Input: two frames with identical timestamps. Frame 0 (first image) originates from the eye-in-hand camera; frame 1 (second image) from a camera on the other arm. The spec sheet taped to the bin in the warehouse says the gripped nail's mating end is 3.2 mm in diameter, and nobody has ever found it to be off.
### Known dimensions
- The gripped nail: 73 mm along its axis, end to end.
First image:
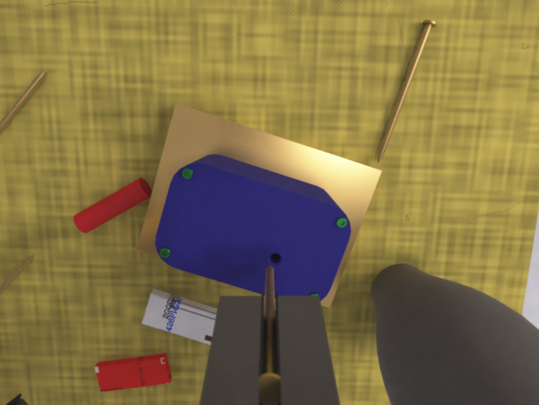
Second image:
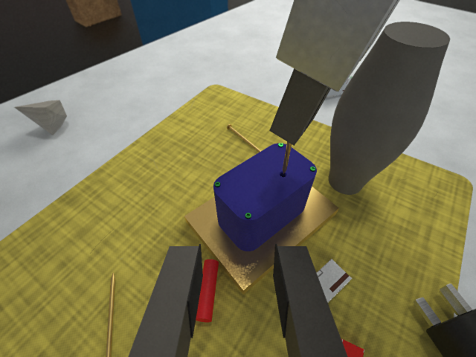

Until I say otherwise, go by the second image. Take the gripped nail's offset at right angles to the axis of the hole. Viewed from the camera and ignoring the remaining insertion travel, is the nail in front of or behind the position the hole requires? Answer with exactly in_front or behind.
in_front
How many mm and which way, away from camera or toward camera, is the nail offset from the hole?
3 mm toward the camera.
